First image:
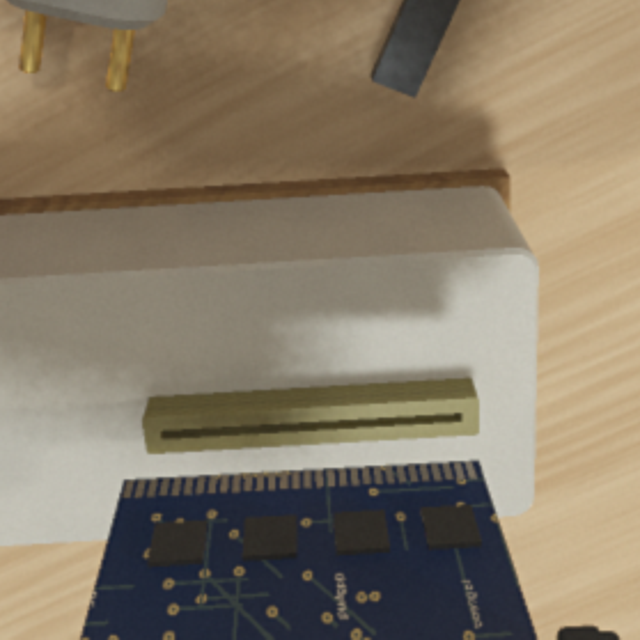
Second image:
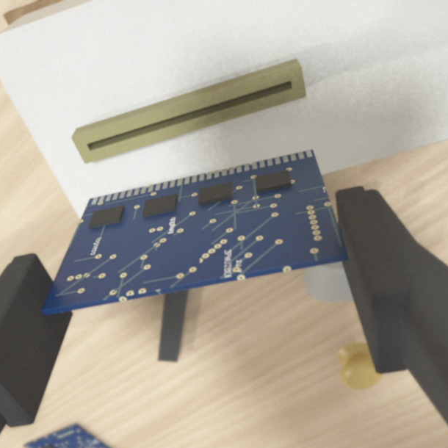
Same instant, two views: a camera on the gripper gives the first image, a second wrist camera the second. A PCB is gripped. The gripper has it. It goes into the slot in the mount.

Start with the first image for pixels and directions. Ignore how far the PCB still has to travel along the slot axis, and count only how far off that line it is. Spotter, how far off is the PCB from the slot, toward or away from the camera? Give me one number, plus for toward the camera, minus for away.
+8.9 mm
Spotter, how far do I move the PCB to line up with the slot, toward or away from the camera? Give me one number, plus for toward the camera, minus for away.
-8.9 mm
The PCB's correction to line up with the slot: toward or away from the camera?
Away
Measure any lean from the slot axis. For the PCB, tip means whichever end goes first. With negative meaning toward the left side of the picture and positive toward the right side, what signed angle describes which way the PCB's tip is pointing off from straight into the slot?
-3°
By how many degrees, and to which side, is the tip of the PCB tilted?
3° to the left
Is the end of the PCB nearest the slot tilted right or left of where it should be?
left
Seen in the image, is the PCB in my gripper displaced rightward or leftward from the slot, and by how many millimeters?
Leftward, 1.3 mm
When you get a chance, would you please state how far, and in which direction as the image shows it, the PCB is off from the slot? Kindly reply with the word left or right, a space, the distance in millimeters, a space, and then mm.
left 1.3 mm
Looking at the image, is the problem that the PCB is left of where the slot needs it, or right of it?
It's left of it.
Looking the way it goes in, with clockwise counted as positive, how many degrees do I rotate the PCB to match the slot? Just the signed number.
-3
